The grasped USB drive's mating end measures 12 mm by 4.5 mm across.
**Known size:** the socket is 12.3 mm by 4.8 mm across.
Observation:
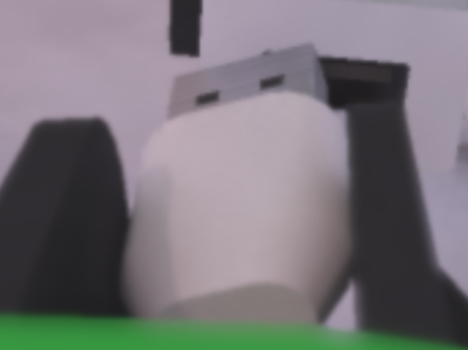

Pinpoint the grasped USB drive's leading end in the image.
x=250, y=82
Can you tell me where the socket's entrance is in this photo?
x=333, y=83
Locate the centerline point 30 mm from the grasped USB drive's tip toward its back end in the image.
x=235, y=291
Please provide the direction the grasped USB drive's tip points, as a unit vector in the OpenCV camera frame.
[-0.03, -0.55, 0.83]
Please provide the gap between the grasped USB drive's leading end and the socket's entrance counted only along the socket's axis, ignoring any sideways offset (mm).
0 mm
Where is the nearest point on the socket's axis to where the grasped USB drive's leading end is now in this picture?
x=333, y=85
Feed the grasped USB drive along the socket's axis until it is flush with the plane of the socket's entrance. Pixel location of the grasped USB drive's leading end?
x=250, y=80
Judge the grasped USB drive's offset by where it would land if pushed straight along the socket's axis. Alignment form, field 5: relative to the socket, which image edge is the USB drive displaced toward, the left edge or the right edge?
Left edge
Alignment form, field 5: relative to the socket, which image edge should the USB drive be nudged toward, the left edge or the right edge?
Right edge
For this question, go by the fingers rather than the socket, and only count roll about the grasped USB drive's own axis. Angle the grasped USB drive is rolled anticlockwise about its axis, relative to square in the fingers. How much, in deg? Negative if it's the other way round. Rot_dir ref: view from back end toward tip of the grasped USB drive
+12
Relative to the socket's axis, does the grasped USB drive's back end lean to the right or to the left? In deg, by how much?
0 degrees
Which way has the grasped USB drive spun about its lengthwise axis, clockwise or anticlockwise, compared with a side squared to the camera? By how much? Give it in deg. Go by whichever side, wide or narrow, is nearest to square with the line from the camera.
Anticlockwise, 20 degrees
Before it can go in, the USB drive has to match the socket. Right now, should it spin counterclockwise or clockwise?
clockwise
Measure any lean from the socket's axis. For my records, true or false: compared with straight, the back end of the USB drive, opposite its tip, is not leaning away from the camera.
False
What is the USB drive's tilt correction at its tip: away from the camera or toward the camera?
The tip needs 2° away from the camera.
